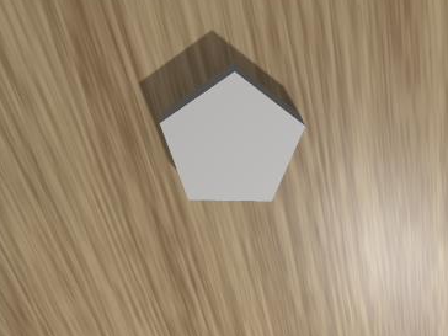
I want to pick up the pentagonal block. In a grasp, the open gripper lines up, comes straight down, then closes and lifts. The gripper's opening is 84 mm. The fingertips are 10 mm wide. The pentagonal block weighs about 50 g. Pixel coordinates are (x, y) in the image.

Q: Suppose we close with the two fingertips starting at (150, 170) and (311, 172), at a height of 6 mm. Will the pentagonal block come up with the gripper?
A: Yes
